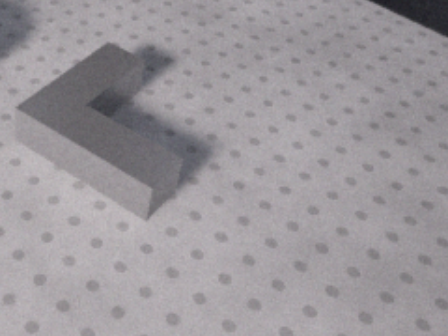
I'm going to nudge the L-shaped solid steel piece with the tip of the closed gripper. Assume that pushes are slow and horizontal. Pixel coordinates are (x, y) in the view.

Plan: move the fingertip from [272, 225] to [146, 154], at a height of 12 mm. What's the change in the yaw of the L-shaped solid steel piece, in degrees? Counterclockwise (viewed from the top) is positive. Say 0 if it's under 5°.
0

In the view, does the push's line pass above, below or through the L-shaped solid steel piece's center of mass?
Through it

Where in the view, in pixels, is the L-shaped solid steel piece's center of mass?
[95, 123]
